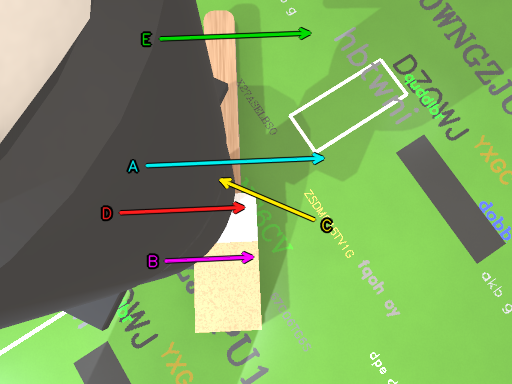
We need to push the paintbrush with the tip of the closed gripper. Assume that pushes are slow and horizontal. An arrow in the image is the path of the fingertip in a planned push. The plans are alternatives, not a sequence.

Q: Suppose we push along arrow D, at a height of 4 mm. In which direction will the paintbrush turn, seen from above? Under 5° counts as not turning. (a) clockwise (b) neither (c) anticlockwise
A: c

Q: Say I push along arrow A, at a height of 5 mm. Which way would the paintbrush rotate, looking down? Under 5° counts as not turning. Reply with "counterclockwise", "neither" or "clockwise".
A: clockwise

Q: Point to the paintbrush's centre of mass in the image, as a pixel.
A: (224, 184)

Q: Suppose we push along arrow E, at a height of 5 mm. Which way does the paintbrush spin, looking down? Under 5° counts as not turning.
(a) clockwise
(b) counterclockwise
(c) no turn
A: a
